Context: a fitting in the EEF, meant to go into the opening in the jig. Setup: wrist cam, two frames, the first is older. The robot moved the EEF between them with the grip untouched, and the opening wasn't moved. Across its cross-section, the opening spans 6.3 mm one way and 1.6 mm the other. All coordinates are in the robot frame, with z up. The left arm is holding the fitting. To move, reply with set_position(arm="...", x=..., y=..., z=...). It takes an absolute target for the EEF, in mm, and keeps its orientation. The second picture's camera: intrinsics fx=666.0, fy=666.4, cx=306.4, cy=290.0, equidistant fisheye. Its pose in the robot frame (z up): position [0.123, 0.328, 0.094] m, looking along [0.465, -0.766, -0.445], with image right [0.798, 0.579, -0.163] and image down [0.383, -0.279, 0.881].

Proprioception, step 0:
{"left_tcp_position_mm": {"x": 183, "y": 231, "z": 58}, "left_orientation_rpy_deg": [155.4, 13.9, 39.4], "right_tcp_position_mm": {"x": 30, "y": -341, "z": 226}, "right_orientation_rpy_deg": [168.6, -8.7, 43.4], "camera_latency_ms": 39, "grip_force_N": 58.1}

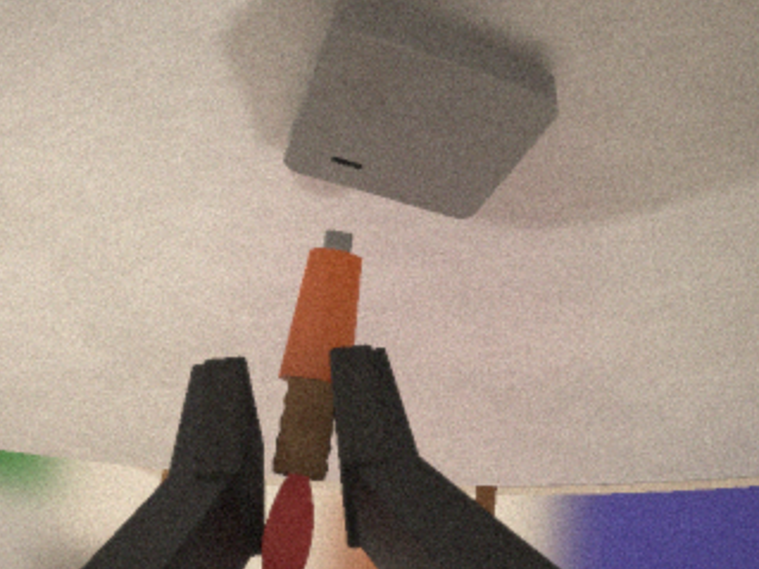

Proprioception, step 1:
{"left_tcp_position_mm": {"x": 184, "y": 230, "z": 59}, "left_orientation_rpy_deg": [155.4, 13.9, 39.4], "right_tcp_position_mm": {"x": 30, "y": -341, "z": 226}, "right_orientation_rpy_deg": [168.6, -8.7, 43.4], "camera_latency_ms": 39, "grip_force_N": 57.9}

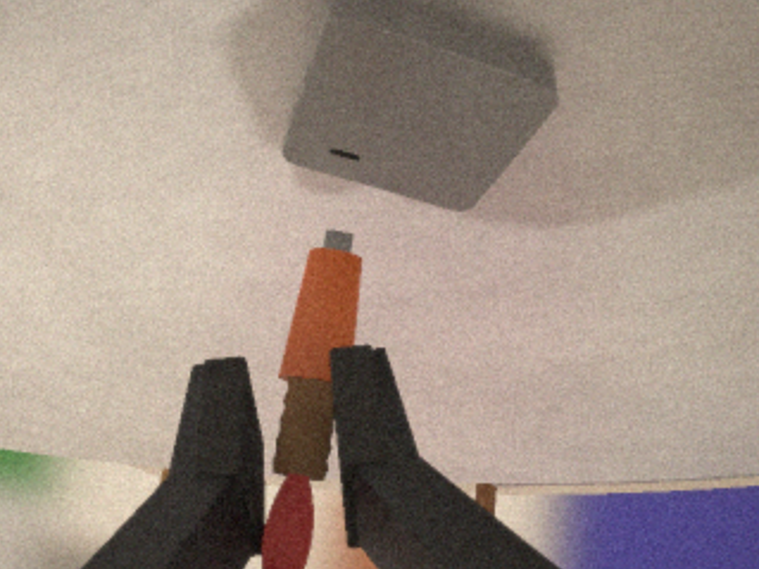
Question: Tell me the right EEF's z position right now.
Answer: 226 mm
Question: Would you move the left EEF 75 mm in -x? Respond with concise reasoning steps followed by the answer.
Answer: Now at {"x": 184, "y": 230, "z": 59}
Move by {"x": -75, "y": 0, "z": 0}
x: 184 - 75 = 109
y: 230 + 0 = 230
z: 59 + 0 = 59
So: set_position(arm="left", x=109, y=230, z=59)
